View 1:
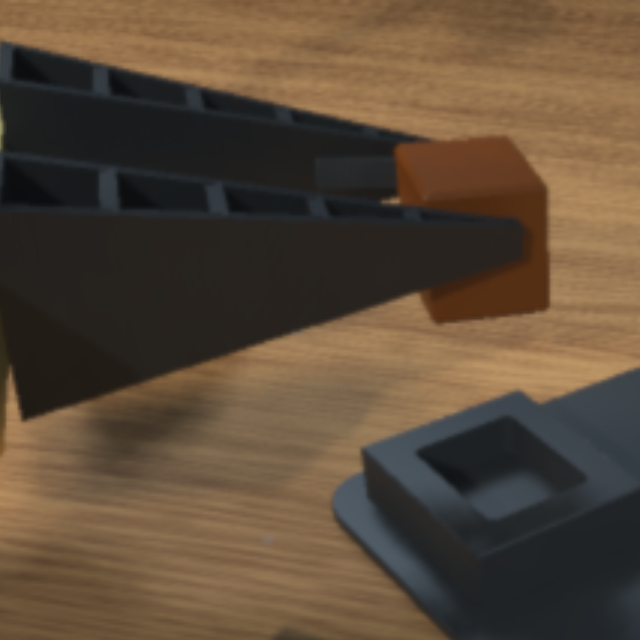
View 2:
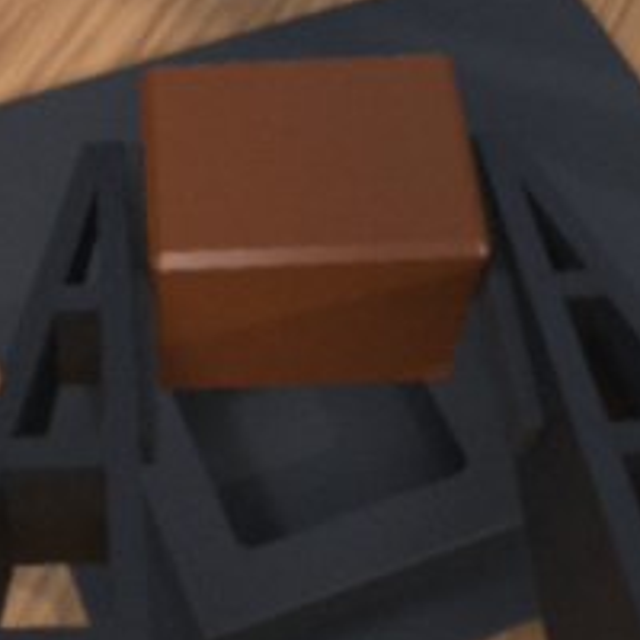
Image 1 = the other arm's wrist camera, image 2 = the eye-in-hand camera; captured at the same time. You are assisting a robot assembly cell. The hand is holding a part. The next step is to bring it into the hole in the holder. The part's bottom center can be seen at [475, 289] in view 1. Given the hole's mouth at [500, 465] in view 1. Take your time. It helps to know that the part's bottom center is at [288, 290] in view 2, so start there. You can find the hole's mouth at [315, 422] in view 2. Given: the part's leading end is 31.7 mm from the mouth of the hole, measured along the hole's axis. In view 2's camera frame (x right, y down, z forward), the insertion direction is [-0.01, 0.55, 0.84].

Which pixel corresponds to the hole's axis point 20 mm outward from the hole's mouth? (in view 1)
[494, 369]

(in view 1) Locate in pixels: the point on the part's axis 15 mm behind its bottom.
[470, 203]

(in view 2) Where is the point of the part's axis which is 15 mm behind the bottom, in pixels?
[300, 198]

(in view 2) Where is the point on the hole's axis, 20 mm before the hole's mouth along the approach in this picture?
[344, 339]

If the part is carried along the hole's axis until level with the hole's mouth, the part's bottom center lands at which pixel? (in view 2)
[252, 430]

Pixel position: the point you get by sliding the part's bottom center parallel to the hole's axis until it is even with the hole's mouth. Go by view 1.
[486, 445]

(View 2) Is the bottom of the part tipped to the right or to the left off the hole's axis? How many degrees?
4° right

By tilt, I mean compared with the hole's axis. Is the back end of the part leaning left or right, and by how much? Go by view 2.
Left, 4°

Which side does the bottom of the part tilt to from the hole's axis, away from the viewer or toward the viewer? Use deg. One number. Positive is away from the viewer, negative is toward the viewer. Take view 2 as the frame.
-1

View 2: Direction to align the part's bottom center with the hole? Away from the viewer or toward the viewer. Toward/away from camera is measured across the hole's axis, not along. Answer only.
away

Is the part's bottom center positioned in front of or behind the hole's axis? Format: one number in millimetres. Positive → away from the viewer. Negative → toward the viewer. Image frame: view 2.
-3

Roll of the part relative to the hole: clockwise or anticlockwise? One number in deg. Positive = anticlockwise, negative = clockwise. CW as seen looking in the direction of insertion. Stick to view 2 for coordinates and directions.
-19

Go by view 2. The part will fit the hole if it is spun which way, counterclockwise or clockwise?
counterclockwise
